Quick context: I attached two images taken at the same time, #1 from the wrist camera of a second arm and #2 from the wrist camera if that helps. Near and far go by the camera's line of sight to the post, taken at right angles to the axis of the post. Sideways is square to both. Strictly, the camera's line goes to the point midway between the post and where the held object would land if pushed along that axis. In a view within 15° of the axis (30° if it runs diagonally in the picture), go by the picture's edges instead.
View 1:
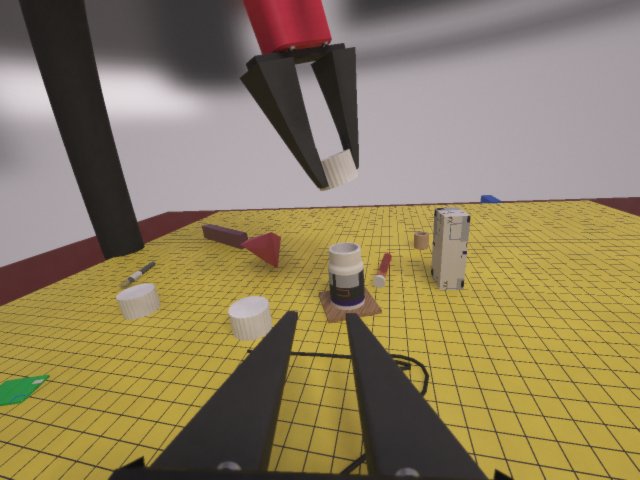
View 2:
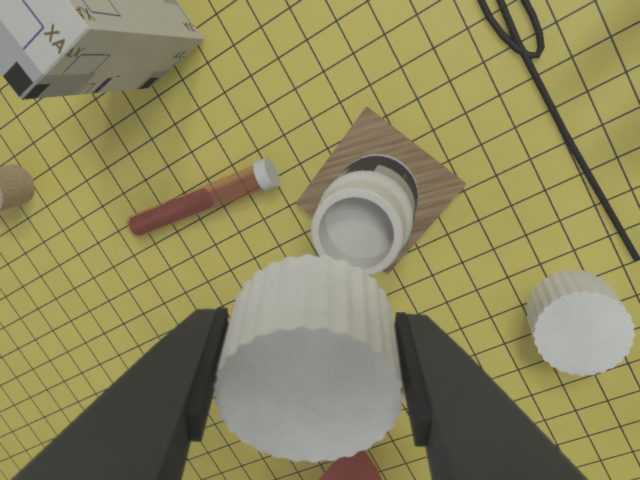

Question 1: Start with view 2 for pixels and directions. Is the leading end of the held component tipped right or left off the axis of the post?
Left
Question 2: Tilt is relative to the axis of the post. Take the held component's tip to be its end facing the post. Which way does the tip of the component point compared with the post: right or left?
Left
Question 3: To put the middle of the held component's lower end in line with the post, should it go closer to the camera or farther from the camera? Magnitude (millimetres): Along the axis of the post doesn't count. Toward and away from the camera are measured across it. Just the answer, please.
2.0 mm closer
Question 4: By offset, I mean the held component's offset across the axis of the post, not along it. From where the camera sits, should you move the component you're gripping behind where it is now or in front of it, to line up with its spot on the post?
In front
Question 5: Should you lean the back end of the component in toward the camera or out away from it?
toward
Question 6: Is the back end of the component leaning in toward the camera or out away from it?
away
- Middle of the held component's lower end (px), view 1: (338, 182)
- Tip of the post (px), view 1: (344, 247)
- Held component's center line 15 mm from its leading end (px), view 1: (332, 166)
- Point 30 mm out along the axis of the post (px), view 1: (342, 216)
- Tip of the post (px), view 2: (355, 234)
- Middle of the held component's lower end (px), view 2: (312, 321)
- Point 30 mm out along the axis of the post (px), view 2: (338, 266)
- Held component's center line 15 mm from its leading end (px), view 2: (309, 369)
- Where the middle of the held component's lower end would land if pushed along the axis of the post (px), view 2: (355, 240)
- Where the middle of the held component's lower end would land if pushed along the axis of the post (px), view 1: (342, 247)
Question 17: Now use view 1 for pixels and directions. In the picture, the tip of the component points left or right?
right
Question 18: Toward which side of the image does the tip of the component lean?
Right
